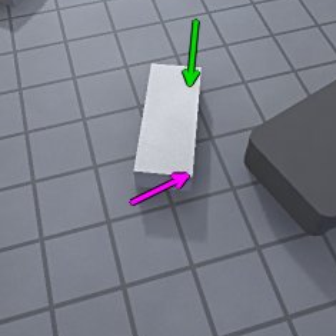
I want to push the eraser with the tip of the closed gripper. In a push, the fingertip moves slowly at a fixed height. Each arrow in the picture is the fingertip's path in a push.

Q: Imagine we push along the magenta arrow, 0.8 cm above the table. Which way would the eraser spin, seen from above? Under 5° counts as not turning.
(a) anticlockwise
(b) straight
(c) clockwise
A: a
